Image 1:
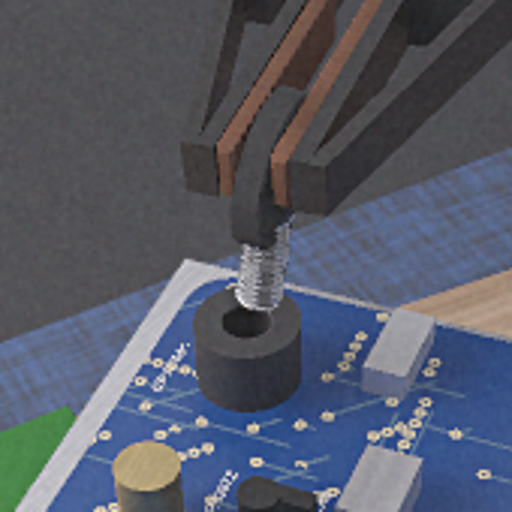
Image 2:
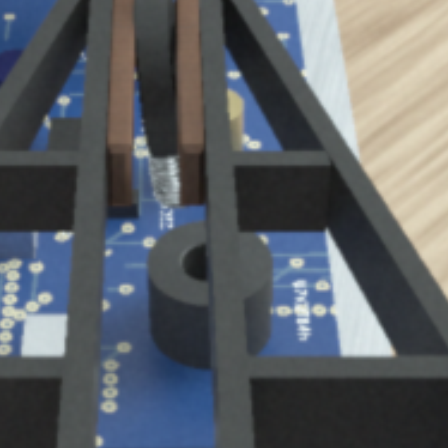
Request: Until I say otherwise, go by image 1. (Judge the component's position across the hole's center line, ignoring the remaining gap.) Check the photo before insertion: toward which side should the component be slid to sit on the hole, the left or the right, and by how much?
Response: The left, 1.4 mm
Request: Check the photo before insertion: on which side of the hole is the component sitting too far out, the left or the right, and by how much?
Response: The right, 1.4 mm
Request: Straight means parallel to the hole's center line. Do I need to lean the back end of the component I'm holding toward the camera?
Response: Yes.
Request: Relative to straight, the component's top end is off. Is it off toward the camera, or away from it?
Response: away
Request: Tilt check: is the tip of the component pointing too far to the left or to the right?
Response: left
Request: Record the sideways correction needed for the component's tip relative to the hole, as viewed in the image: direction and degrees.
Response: Right, 7°
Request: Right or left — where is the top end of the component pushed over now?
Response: It is pushed over to the right.
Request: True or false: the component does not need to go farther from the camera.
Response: False
